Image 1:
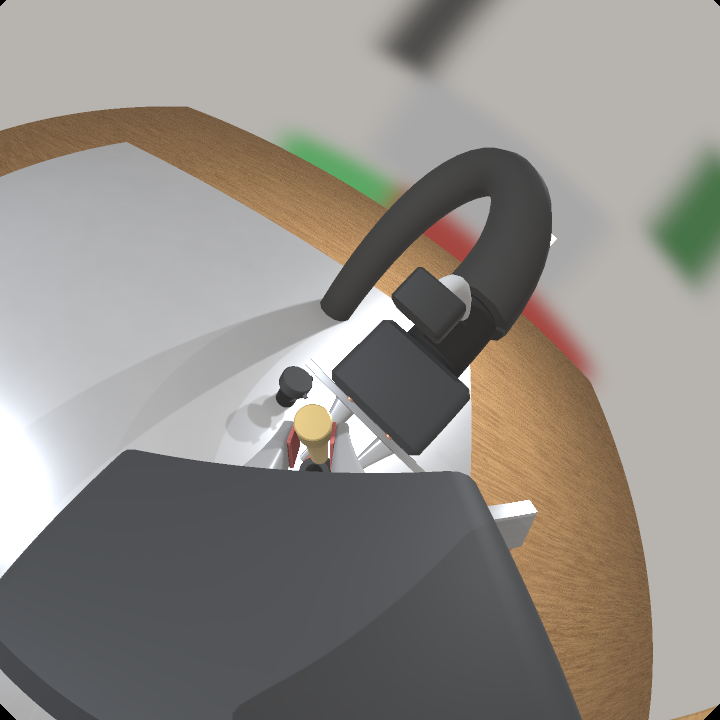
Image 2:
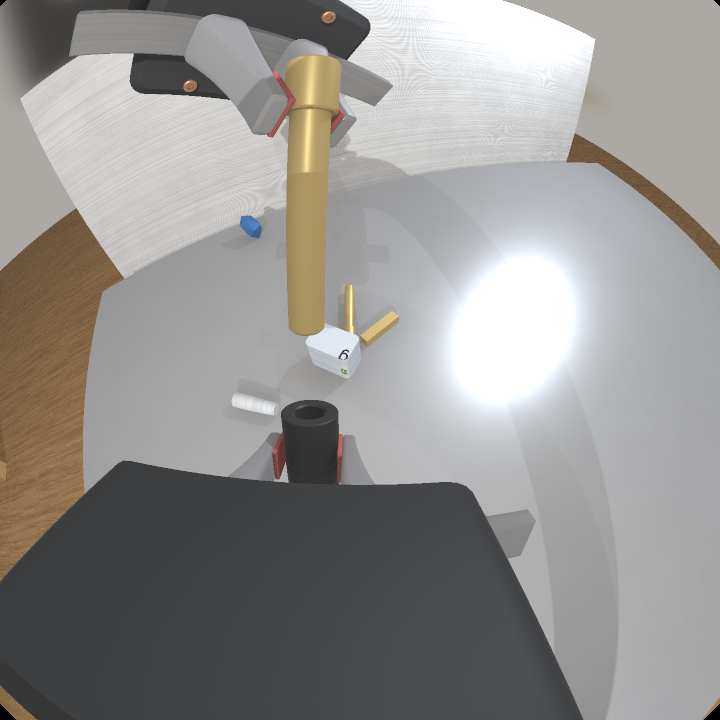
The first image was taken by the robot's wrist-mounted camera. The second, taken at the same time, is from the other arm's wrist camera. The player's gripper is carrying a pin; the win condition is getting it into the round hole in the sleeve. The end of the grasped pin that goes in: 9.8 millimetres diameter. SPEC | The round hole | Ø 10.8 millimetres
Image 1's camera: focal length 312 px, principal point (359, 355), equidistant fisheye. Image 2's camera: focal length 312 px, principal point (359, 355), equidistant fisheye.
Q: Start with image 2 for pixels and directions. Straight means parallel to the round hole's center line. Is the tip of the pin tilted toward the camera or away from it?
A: away
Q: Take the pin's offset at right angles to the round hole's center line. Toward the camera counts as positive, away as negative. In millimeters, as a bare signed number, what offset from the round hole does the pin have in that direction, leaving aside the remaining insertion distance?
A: 15.0
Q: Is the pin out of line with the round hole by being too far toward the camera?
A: Yes
